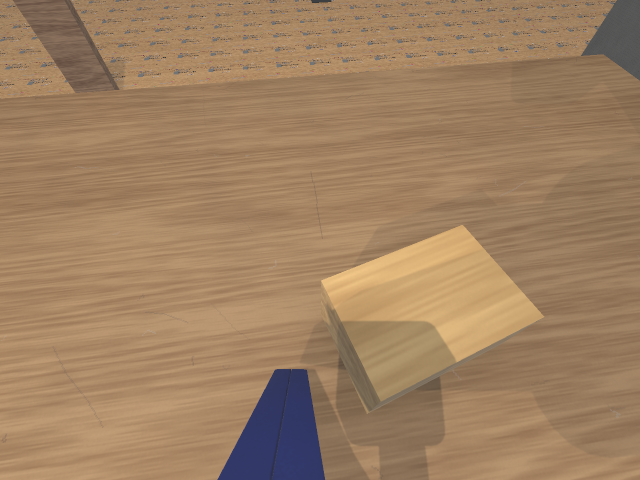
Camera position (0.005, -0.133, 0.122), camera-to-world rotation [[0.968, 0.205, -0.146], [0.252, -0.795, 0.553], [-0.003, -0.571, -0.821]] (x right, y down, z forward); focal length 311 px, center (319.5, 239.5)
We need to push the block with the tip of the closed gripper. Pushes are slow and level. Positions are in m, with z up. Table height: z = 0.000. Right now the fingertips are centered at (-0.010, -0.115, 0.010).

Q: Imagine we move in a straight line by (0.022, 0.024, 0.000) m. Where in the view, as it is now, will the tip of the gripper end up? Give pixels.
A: (369, 325)

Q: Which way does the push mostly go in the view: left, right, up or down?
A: right

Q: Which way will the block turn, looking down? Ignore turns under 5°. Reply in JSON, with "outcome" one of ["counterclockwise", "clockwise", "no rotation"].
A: {"outcome": "clockwise"}

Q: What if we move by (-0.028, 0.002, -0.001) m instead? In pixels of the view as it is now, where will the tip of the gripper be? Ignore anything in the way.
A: (219, 349)
